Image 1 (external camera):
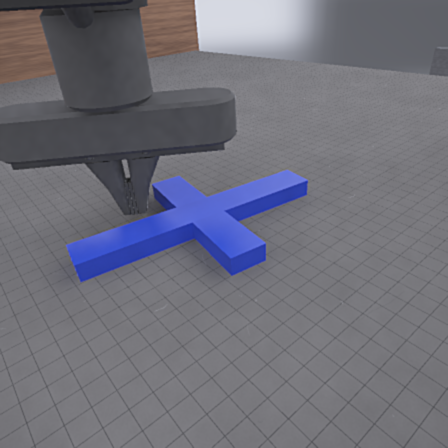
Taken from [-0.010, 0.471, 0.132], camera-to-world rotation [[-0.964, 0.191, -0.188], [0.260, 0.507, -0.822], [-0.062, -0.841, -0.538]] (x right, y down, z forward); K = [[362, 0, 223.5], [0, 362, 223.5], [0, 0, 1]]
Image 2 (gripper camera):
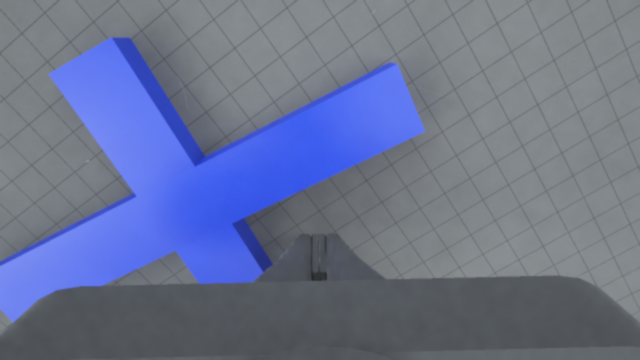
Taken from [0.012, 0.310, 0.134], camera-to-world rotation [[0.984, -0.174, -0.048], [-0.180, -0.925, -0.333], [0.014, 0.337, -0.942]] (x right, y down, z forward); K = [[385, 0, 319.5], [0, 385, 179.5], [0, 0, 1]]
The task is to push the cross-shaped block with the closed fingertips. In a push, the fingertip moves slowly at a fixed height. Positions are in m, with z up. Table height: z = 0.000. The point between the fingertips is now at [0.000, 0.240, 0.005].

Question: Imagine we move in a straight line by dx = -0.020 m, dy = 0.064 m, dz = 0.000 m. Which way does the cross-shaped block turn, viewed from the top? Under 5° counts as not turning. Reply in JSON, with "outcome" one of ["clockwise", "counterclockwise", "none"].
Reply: {"outcome": "counterclockwise"}

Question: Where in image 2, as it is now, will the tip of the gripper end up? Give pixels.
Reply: [222, 81]

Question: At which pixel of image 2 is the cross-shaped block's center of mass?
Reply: [190, 203]
